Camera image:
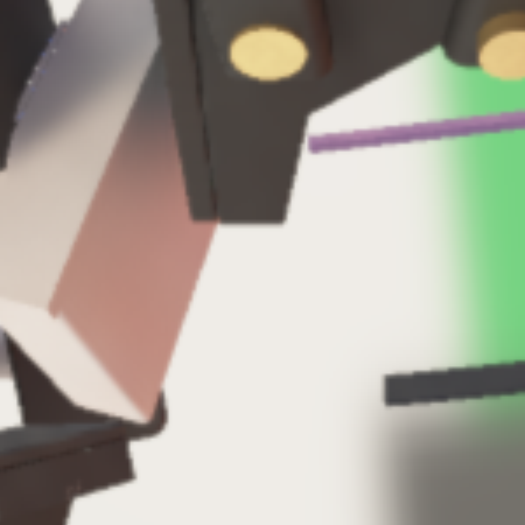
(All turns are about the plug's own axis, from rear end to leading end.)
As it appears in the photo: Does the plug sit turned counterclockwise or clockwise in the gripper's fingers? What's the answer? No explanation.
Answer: clockwise
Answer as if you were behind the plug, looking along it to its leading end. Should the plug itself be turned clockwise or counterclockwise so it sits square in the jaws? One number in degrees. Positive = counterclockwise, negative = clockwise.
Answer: 15
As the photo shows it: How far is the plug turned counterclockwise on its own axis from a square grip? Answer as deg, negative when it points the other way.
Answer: -15
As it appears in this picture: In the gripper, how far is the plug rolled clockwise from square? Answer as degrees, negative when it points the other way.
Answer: 15
